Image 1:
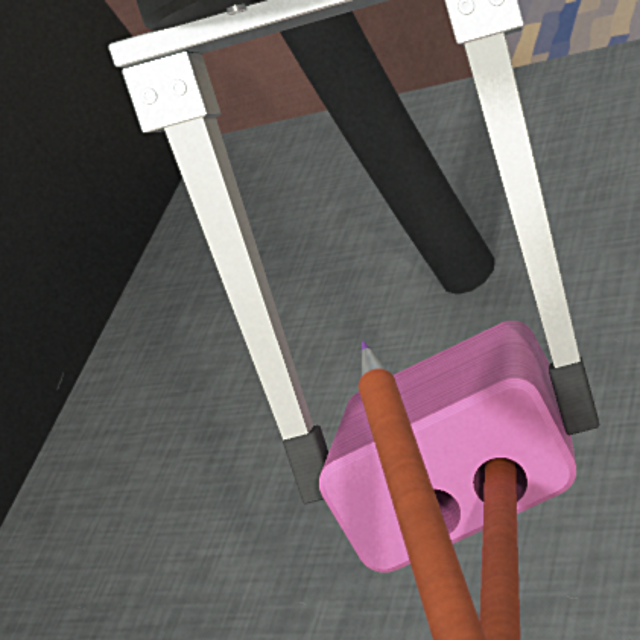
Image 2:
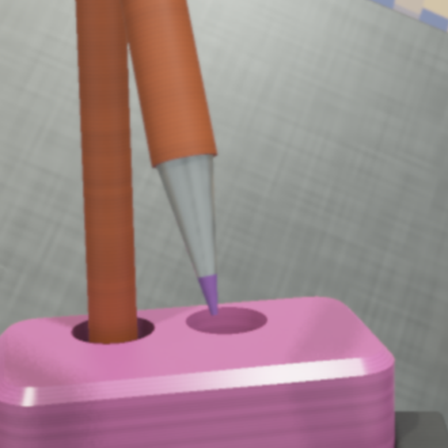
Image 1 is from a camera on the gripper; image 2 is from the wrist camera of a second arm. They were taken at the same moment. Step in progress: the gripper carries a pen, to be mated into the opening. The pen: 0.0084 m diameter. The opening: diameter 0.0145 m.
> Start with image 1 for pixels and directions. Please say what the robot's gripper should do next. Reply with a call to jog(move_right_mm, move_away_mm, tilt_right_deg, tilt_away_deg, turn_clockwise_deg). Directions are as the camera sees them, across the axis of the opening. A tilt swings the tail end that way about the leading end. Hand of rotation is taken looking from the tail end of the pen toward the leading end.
jog(26.7, 48.6, -18, -10, 0)
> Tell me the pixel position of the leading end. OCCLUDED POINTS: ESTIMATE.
(363, 342)
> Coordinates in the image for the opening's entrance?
(433, 513)
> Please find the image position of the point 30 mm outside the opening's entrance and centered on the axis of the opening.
(427, 565)
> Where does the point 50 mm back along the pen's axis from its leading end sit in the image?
(402, 463)
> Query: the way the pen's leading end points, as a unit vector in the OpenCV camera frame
[-0.29, -0.50, 0.81]
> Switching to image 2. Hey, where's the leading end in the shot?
(214, 315)
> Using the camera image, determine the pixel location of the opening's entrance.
(226, 320)
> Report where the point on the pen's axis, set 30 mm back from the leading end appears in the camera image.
(168, 77)
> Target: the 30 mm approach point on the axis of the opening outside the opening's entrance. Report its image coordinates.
(223, 152)
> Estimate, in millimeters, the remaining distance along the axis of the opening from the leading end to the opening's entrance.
20.1 mm
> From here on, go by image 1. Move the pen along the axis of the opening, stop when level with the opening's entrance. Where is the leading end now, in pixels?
(372, 320)
